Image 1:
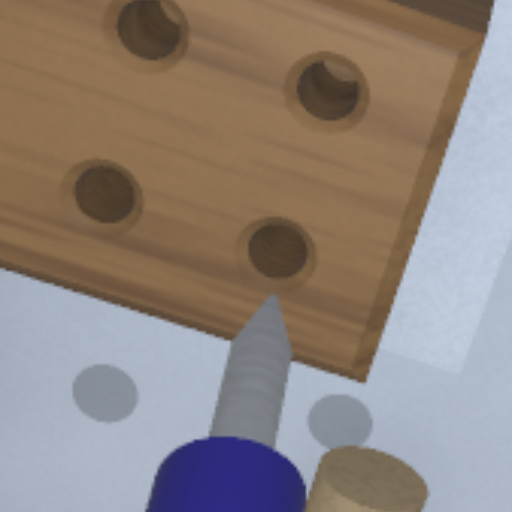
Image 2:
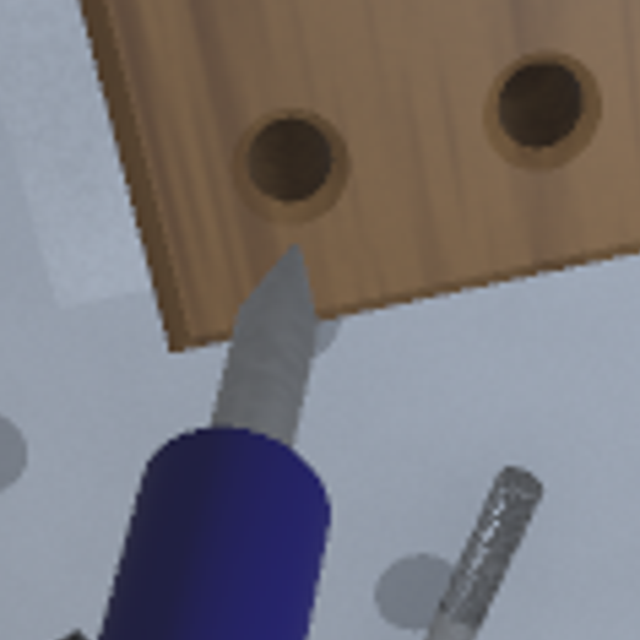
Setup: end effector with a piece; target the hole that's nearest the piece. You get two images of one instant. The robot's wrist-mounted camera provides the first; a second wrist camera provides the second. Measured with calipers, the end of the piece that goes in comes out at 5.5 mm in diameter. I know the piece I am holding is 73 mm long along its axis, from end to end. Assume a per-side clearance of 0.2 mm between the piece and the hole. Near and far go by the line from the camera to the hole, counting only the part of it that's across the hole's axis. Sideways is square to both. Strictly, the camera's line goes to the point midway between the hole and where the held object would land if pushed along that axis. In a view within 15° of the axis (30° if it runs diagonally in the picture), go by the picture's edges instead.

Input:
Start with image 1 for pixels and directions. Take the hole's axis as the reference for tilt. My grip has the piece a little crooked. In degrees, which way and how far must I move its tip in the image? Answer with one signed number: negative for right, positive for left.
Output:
-8.4°
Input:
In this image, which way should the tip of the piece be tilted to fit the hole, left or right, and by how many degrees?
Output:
Right, 8.4 degrees
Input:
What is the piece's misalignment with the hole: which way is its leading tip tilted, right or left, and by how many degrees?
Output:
Left, 8.4 degrees
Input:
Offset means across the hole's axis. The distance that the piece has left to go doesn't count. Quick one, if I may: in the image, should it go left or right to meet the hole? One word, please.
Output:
left
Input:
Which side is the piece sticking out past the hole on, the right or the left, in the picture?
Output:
right
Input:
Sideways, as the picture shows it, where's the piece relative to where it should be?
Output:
Too far right
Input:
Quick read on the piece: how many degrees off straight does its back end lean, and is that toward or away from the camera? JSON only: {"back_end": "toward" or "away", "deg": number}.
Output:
{"back_end": "away", "deg": 12.3}
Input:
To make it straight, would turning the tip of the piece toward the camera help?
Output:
No
